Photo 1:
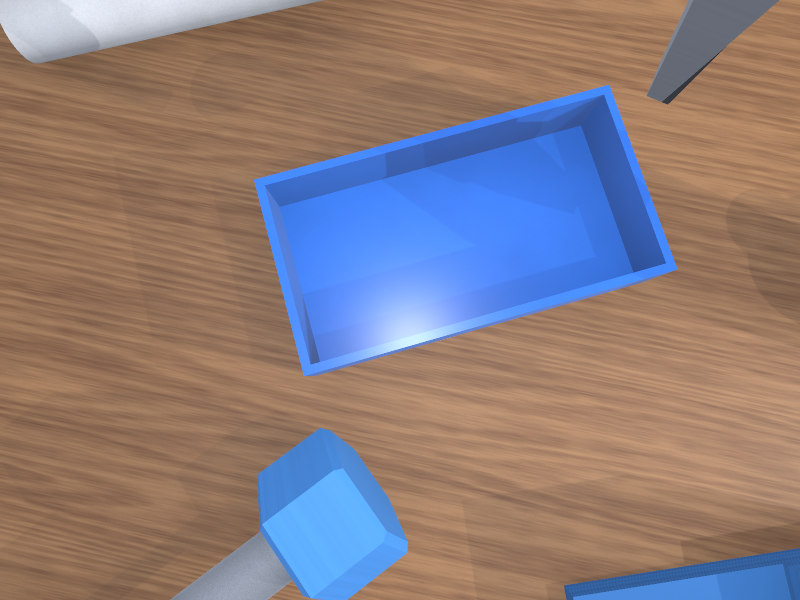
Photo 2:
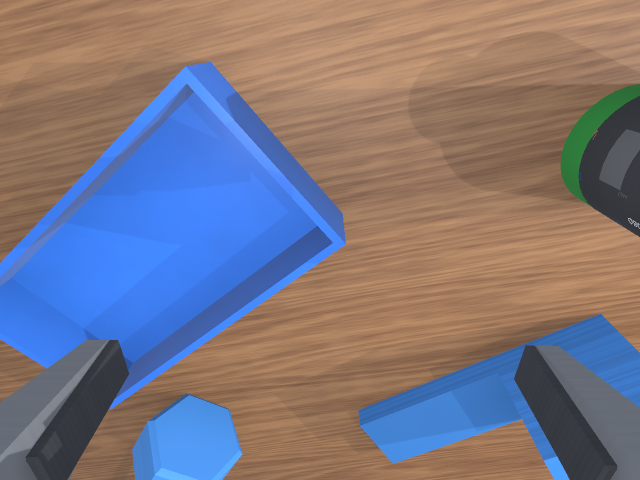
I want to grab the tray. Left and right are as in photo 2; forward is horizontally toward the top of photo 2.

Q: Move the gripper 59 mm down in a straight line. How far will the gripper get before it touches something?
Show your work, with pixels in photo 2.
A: Path of the gripper's tip: (321, 358) to (322, 239)
Height above the table: 116 mm to 58 mm
Nothing is in the way.
Answer: All the way
